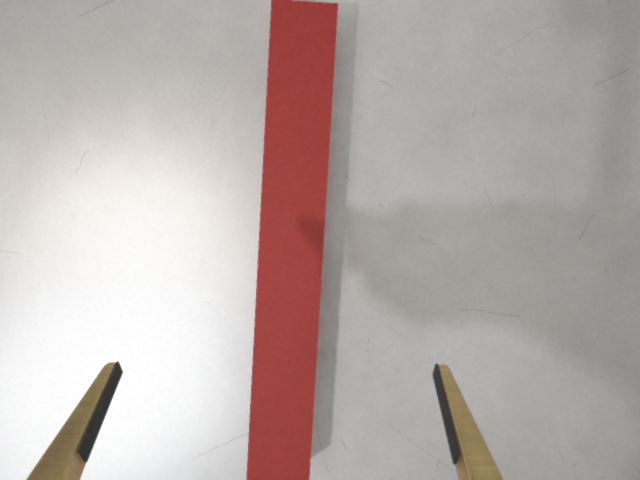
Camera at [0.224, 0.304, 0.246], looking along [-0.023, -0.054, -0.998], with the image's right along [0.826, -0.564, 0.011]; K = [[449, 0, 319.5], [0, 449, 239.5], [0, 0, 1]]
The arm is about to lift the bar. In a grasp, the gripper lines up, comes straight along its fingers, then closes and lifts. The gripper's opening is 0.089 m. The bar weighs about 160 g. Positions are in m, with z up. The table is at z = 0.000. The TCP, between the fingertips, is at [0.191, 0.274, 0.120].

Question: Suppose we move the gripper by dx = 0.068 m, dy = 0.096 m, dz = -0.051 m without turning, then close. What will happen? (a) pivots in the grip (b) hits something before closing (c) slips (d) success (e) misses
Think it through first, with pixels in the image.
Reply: Open fingertips: [175, 20] and [407, 24]
Their height above the table: 0.069 m
Way in: clear.
Between the pads: nothing. They close 0.054 m short of it.
Answer: e

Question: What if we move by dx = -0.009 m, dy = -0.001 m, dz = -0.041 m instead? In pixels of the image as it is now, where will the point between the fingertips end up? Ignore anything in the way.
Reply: [267, 345]

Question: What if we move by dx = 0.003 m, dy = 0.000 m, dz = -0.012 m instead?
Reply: [290, 348]
